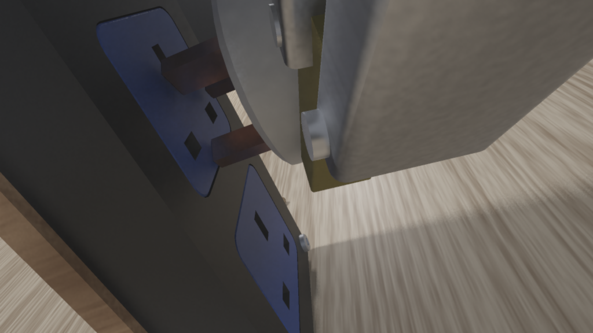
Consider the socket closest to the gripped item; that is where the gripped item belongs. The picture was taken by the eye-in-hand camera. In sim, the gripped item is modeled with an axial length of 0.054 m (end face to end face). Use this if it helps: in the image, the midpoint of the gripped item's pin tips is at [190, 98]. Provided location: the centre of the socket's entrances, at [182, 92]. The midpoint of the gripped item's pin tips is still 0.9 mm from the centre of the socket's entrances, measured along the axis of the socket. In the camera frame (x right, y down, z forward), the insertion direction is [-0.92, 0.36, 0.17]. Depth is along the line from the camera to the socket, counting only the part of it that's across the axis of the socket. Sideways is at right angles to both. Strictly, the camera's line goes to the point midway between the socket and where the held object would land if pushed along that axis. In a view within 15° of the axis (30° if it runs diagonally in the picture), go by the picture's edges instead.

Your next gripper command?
Tilt the gripped item's tail end 2.5 degrees away from the camera, pivoting on its tip. Turn it 35.0 degrees clockwise, as seen from its tail end. Shift the gripped item 0.002 m up in the image. Then guide it straight in.
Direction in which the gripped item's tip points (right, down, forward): [-0.93, 0.32, 0.20]
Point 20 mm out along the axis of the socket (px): [259, 57]
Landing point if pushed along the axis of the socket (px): [187, 99]
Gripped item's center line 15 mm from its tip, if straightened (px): [246, 72]
